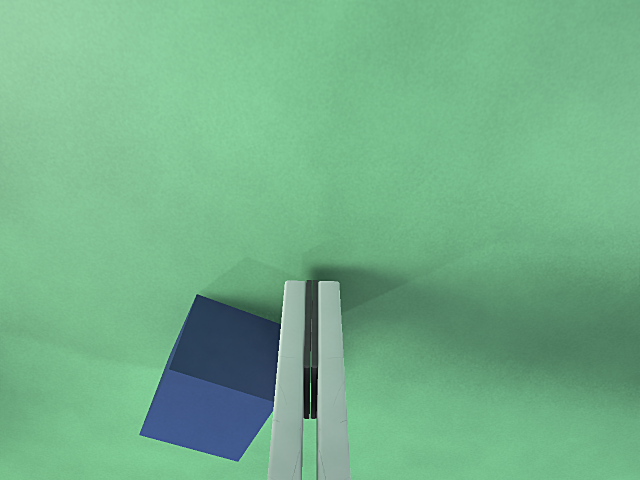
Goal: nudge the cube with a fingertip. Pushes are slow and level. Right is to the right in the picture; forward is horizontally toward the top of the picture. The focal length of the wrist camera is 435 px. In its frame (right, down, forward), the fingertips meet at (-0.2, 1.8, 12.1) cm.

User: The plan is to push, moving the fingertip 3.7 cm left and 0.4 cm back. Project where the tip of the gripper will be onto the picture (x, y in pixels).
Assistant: (179, 317)

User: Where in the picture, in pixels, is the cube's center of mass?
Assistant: (217, 376)

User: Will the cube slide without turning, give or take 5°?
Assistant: No

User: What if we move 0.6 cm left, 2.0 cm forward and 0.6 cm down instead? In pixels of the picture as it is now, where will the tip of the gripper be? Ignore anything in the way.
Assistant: (287, 234)
